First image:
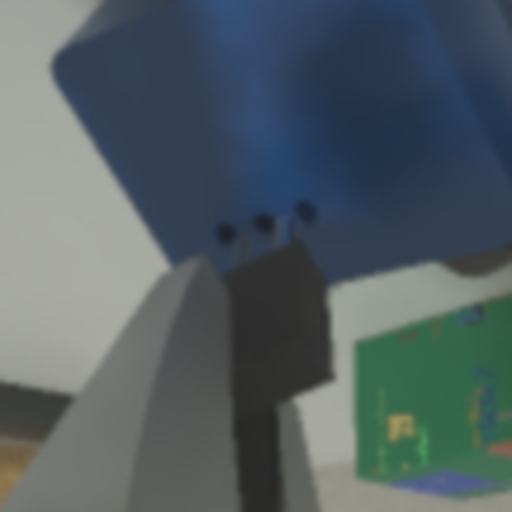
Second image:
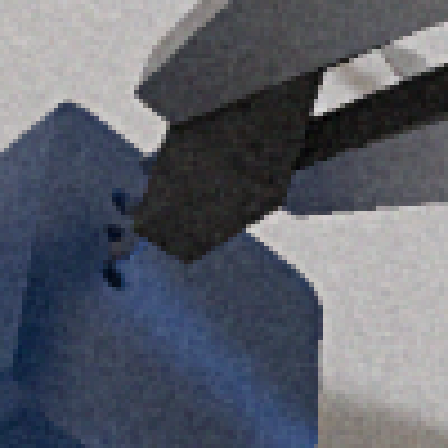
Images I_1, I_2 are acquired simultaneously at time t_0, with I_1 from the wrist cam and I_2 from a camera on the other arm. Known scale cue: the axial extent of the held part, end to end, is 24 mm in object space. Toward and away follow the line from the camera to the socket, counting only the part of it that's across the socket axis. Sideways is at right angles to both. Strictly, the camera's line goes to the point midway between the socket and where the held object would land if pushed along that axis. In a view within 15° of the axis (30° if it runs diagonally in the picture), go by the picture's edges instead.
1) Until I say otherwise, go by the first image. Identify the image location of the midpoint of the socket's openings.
(264, 224)
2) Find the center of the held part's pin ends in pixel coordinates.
(242, 243)
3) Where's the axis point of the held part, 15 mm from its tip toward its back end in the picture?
(241, 334)
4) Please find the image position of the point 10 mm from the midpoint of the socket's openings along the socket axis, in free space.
(230, 282)
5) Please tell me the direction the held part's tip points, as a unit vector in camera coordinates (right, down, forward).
[0.01, -0.58, 0.81]
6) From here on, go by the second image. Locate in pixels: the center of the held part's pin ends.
(133, 209)
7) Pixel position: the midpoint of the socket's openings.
(118, 238)
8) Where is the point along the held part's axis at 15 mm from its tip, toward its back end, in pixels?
(224, 148)
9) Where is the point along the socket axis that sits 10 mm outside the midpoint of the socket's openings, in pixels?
(194, 180)
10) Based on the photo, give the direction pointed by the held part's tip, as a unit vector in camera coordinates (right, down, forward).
[-0.43, 0.37, 0.82]
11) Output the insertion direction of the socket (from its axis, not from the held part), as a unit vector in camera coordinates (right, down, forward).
[-0.61, 0.54, 0.58]
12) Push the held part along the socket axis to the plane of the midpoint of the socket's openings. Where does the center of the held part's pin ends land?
(117, 221)
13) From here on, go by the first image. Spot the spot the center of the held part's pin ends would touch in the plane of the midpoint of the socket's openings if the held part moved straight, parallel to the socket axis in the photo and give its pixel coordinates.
(249, 231)
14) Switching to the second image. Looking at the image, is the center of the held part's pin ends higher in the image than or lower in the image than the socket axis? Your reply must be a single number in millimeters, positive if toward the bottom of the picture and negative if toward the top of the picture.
-1.3
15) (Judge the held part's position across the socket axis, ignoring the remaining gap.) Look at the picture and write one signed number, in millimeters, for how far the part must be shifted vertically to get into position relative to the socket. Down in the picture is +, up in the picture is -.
+1.3 mm
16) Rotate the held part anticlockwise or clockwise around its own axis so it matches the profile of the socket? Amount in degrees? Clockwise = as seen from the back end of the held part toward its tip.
0°
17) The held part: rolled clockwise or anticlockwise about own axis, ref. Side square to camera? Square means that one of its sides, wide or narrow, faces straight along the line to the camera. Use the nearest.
Anticlockwise
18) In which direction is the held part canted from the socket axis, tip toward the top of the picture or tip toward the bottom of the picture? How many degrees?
Up, 2°
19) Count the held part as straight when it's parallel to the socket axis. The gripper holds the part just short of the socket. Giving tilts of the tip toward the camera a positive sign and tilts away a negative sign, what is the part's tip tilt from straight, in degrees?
-20°
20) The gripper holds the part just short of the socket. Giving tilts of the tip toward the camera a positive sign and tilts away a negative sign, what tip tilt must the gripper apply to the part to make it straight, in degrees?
+20°
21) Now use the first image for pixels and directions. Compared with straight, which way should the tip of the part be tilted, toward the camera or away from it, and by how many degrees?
Toward the camera, 11°
